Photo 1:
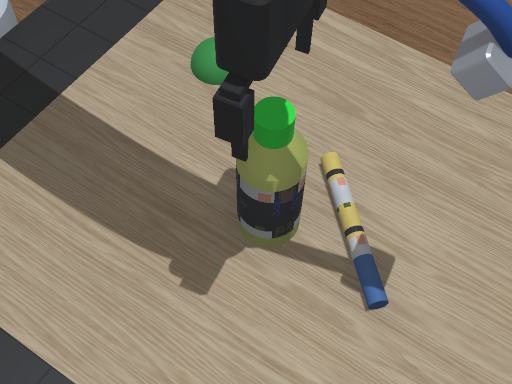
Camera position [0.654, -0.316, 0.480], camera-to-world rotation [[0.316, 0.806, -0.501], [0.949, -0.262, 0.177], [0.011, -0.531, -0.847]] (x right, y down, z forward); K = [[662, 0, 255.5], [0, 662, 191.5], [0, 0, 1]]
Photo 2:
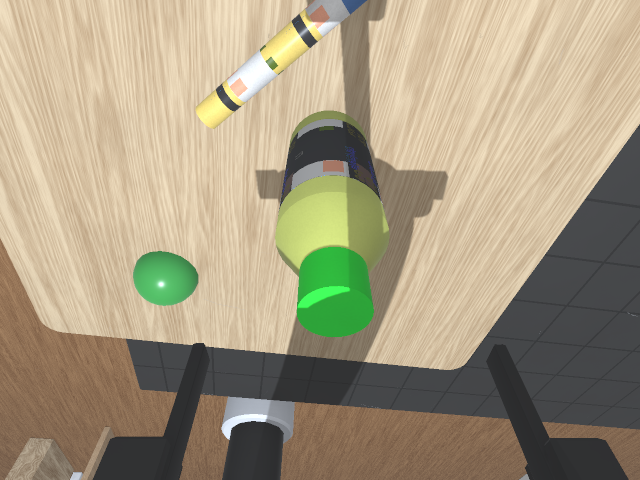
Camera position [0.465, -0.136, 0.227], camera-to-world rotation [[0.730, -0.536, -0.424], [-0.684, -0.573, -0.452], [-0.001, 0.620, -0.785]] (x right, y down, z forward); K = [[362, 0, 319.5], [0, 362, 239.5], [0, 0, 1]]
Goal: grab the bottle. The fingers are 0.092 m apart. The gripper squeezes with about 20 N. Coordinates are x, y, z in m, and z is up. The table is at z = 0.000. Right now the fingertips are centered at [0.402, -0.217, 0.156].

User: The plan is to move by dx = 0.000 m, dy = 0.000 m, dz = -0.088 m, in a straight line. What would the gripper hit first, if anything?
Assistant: The bottle

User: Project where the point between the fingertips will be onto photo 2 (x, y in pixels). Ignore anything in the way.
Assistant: [338, 204]

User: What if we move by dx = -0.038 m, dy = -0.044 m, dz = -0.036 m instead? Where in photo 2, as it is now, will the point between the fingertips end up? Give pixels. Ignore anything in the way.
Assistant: [343, 358]

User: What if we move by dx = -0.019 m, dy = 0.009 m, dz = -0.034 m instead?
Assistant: [294, 289]
